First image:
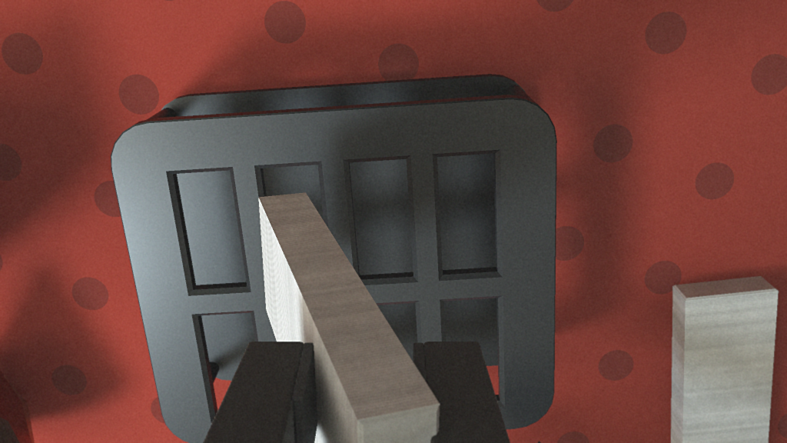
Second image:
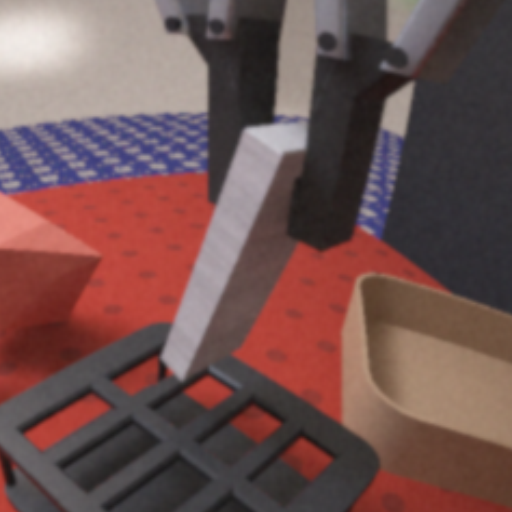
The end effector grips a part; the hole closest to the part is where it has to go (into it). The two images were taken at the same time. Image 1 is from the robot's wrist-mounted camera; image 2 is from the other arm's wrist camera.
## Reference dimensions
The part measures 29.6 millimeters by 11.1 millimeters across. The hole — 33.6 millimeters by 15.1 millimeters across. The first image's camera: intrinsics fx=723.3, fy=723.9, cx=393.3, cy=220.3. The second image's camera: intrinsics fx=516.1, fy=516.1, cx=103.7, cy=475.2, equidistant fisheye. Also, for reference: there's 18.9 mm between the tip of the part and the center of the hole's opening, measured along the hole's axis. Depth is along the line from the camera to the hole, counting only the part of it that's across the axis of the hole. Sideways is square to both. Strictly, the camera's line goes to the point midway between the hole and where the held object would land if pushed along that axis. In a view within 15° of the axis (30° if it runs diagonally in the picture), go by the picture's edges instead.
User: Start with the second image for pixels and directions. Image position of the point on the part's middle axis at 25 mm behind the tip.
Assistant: (224, 306)
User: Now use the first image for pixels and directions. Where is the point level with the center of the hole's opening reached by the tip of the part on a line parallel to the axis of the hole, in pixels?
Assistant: (295, 224)
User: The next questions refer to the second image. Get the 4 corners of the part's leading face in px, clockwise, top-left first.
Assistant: (163, 359), (220, 329), (238, 348), (181, 380)
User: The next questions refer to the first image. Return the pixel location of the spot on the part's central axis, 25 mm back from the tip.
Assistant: (305, 297)
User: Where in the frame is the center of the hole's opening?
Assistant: (295, 228)
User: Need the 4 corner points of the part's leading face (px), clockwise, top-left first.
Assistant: (260, 198), (302, 194), (307, 300), (268, 306)
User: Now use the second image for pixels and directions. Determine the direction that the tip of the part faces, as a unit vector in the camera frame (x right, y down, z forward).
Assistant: [-0.13, 0.41, 0.90]
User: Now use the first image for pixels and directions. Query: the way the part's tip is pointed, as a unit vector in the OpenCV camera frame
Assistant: [-0.31, -0.35, 0.88]
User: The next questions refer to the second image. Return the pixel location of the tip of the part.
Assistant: (202, 353)
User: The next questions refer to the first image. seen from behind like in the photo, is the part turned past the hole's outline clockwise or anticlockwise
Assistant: clockwise
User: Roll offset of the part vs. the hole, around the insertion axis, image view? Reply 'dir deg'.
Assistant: cw 4
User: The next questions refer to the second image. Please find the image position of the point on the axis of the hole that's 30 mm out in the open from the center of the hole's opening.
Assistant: (203, 328)
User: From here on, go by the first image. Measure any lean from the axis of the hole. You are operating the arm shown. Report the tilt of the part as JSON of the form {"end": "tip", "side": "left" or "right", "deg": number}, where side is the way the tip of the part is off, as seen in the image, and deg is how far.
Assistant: {"end": "tip", "side": "left", "deg": 17}
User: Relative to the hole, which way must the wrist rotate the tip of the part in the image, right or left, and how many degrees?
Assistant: Right, 17 degrees
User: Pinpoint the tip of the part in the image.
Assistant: (285, 251)
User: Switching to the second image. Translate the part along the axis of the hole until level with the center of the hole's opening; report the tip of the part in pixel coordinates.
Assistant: (197, 394)
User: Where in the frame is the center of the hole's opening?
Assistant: (195, 395)
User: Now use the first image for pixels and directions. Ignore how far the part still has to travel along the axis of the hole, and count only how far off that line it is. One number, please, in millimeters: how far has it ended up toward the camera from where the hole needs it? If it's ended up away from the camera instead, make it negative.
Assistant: +1 mm
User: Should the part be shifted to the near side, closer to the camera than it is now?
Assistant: No
